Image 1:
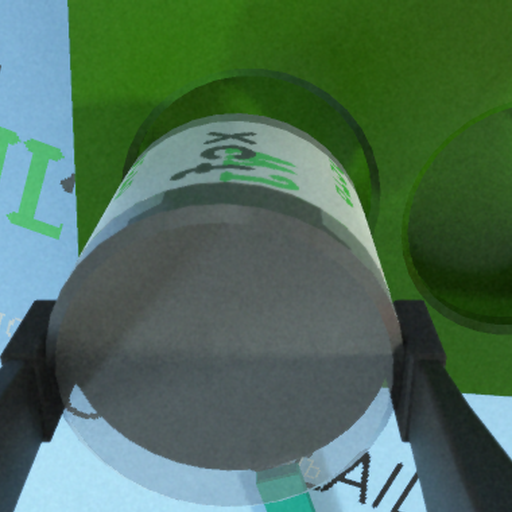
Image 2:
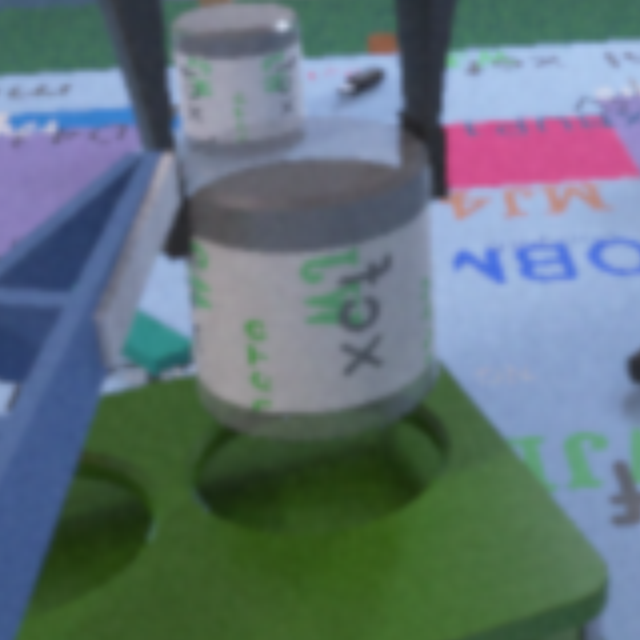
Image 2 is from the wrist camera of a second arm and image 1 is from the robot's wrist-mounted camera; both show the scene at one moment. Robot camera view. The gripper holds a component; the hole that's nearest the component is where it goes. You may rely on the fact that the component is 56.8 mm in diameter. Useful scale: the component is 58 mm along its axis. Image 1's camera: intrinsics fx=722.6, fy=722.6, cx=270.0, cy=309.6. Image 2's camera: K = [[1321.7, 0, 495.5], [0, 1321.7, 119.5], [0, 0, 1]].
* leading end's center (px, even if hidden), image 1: (239, 236)
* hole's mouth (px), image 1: (251, 202)
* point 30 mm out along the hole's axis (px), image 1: (247, 250)
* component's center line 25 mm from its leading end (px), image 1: (234, 285)
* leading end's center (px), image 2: (320, 381)
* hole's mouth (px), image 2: (318, 452)
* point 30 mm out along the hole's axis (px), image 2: (310, 342)
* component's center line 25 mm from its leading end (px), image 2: (312, 287)
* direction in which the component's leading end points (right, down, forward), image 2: [0.02, 0.95, 0.33]
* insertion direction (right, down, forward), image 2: [0.02, 0.95, 0.33]
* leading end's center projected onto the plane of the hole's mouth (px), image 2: (325, 445)
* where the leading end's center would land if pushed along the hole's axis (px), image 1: (241, 209)
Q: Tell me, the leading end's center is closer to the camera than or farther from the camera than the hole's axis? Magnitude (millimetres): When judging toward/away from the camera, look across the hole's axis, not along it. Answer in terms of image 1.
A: 2.0 mm farther
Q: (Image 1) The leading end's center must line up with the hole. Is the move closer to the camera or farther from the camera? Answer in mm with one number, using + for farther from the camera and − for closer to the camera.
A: -2.0
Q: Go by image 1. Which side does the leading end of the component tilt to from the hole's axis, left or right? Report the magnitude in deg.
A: 0 deg
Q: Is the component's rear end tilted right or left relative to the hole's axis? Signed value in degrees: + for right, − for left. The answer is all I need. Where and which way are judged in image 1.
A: 0
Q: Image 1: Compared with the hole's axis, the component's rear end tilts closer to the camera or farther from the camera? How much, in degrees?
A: 0 deg
